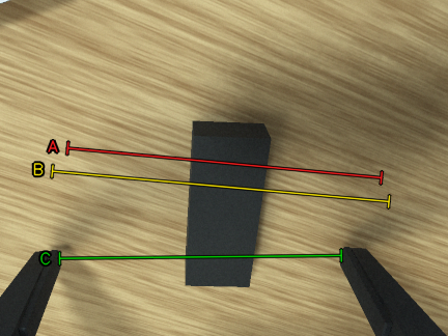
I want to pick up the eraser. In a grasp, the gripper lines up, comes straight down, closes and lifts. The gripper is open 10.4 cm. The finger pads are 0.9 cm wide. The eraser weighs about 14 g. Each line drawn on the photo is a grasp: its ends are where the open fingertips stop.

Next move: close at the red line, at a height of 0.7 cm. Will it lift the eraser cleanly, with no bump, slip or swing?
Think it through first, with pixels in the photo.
Open fingertips: (67, 148) and (381, 177)
Way in: clear.
The fingers overlap it by 0.6 cm from their tips.
Width at the pads: 2.3 cm
Once gripped, the pads press on it head-on.
Weight: about 14 g
Center of mass: (222, 208), 1.8 cm horizontally from the middle of where it's gripped
The pads can hold that.
Answer: Yes
